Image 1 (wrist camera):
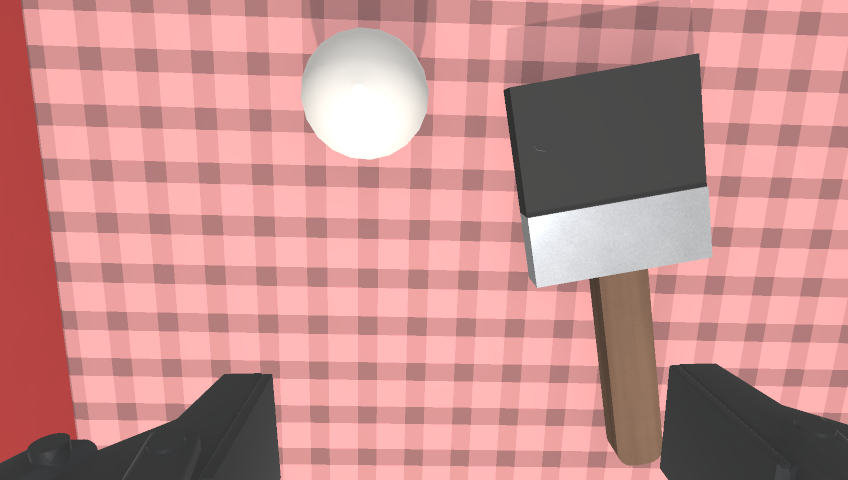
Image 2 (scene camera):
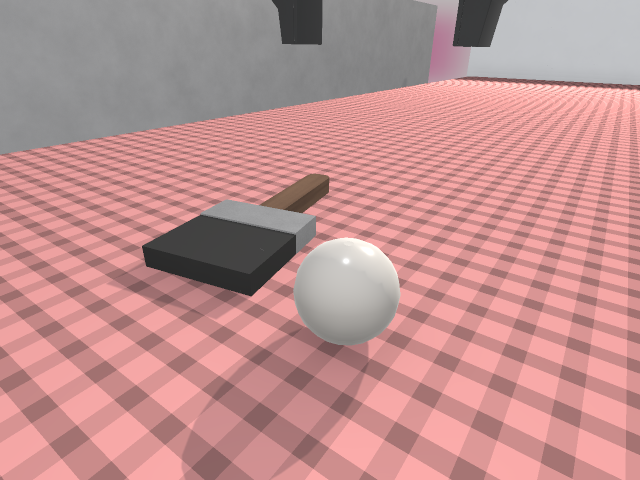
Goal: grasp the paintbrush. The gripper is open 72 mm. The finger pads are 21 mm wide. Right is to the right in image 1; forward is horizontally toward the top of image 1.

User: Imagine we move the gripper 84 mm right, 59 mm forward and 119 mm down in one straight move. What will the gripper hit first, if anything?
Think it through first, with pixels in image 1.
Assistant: Path of the gripper's tip: (471, 421) to (654, 113)
Height above the table: 104 mm to -16 mm
After 122 mm, a finger hits the paintbrush at (525, 121).
Answer: The paintbrush
